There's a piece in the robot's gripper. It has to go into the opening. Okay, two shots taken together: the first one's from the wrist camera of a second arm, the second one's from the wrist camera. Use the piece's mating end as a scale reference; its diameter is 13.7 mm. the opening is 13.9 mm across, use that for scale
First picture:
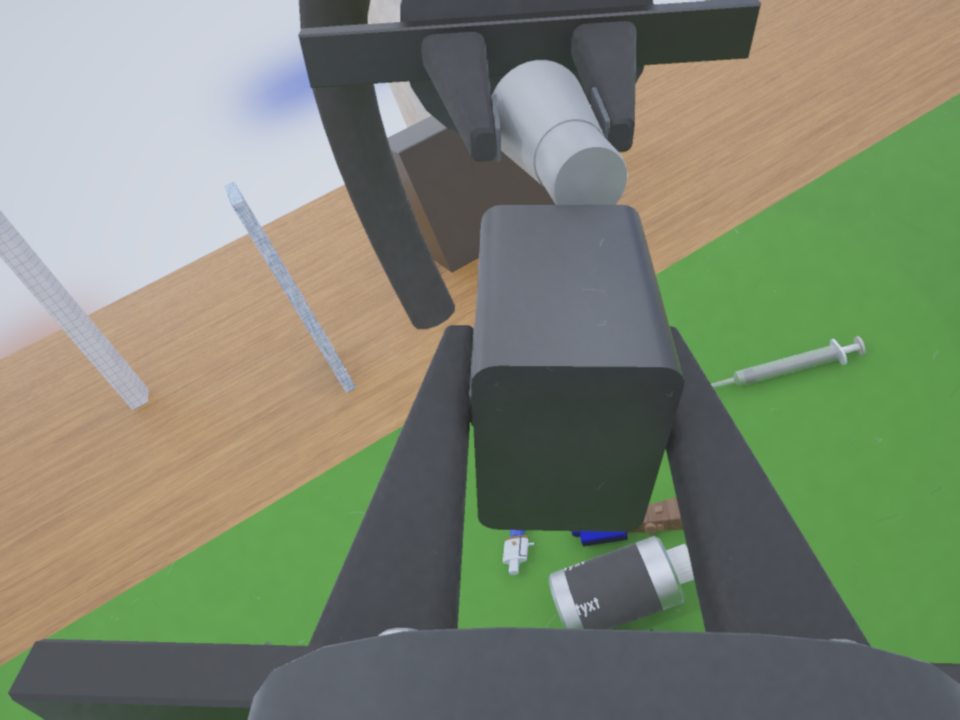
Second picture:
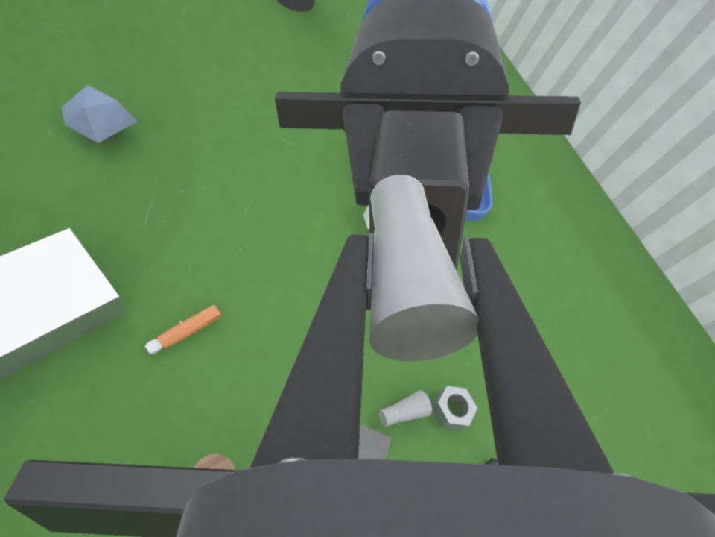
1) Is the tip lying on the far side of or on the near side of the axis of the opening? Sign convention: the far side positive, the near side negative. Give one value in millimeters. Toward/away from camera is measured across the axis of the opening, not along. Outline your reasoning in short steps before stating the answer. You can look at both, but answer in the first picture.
The first picture: tip at (590, 184), opening at (548, 268)
The second picture: tip at (396, 194), opening at (421, 222)
Let g be the gap along the axis, d the offset away from the first picture's camera, and s the offset to the right in the first picture
s ≈ 9.0 mm
In the first picture it looks 13.8 mm out along the axis: 0.59 g - 0.8 d + 0.05 s = 13.8
In the second picture it looks -7.0 mm out along the axis: 0.64 g + 0.76 d - 0.16 s = -7.0
Solving: g = 5.9 mm, d = -12.3 mm
=> -12.3

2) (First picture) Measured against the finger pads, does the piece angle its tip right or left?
right

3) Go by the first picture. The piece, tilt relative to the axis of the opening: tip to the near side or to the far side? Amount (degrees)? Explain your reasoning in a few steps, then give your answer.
Tip at (590, 184)
30 mm back along its center line: (548, 129)
If it were straight, that would be at (577, 111)
The difference has a component of 11.3 px to the far side
At about 4.63 px/mm, that's 11.3 / 4.63 = 2.4 mm
Its tail end leans asin(2.4 / 30) = 5° that way, so its tip points to the near side
=> 5° to the near side

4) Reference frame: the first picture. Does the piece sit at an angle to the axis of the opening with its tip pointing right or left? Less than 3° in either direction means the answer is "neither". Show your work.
Tip at (590, 184)
30 mm back along its center line: (548, 129)
If it were straight, that would be at (577, 111)
The difference has a component of 30.9 px left
At about 4.86 px/mm, that's 30.9 / 4.86 = 6.4 mm
Its tail end leans asin(6.4 / 30) = 12° that way, so its tip points right
=> right
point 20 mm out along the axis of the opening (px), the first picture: (544, 209)
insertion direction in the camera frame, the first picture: [-0.04, 0.70, -0.71]
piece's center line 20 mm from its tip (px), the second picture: (408, 254)
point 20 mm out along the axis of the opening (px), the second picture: (419, 273)
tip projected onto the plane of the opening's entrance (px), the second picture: (398, 181)
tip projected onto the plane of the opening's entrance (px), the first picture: (593, 201)
